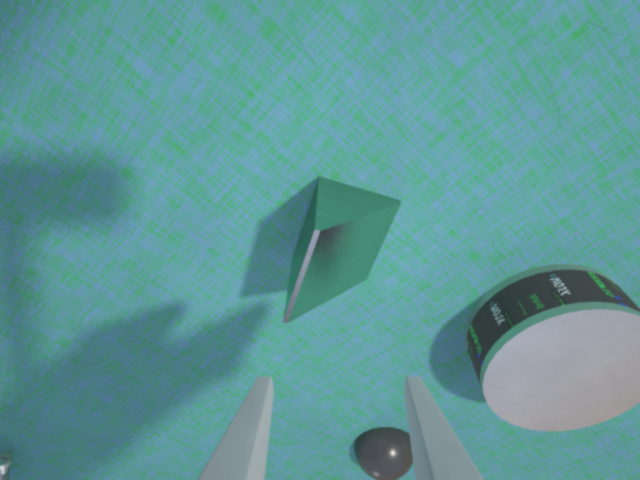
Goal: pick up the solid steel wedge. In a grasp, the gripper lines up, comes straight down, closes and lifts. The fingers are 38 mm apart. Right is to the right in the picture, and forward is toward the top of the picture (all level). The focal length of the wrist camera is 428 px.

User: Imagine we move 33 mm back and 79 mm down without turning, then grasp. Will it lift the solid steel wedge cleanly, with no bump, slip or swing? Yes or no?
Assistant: No

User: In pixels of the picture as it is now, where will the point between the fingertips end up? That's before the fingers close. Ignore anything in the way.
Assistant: (335, 298)

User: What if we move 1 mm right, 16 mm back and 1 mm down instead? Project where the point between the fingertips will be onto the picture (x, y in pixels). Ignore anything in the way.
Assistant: (338, 414)

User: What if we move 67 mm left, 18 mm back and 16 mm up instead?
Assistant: (100, 466)
